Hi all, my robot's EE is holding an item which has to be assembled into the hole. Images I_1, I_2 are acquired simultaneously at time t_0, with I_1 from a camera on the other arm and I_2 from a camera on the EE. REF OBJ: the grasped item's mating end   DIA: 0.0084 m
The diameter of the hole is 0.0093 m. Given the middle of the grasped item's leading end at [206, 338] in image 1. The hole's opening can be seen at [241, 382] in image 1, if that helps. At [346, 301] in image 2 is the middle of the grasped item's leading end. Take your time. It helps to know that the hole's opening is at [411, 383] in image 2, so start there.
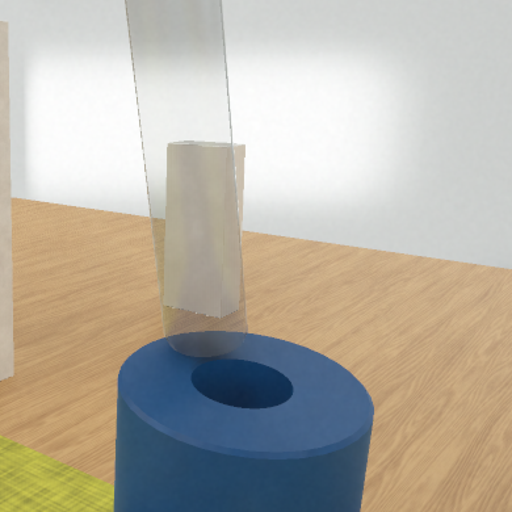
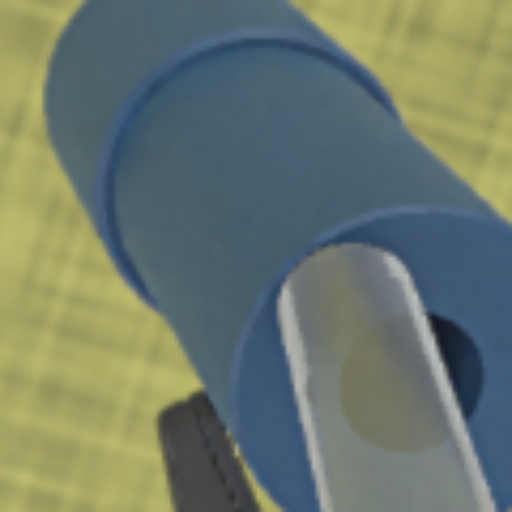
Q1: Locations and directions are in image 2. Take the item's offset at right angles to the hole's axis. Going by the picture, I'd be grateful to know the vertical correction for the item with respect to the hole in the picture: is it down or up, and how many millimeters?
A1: Down, 6 mm

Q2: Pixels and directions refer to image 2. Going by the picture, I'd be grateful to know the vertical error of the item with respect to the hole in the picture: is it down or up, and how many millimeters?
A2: Up, 6 mm

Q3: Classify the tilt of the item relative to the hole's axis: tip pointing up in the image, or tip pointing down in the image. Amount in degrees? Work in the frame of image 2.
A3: 4.7 deg up

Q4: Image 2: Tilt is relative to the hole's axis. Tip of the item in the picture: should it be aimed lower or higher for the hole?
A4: lower

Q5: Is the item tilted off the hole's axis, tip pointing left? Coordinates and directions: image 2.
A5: No

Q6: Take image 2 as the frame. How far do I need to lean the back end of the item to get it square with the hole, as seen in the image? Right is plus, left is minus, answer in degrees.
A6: 7.6°
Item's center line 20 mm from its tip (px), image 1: [187, 149]
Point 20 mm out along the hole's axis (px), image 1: [259, 173]
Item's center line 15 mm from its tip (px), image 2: [377, 407]
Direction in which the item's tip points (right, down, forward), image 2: [0.00, -0.36, 0.93]
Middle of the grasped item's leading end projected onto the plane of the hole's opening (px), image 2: [342, 296]
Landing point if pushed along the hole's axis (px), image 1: [205, 347]
